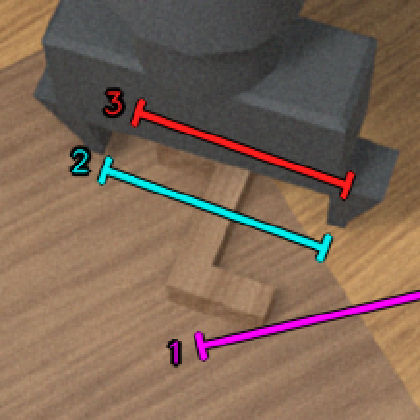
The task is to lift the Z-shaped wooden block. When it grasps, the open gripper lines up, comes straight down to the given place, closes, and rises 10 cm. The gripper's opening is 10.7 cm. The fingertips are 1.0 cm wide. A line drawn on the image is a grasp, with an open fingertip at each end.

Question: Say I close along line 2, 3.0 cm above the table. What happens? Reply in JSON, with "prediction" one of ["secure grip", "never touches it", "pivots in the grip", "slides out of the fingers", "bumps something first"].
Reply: {"prediction": "never touches it"}
